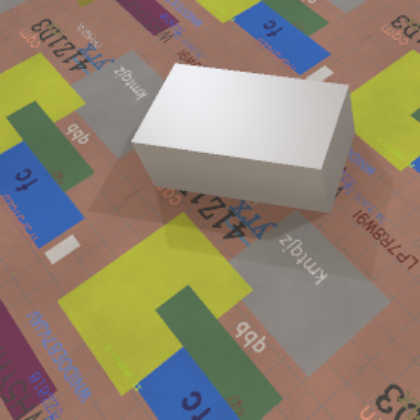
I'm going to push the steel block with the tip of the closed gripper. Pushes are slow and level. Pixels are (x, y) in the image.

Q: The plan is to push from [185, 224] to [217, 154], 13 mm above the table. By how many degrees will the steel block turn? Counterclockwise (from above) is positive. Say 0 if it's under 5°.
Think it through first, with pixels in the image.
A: In the image, it goes mostly up.
The center of mass is at [250, 136]. Projected to the push's height, it's at [253, 144].
The push's line passes left of the center of mass.
Pushing up, left of the center of mass, turns it clockwise.
Answer: -17
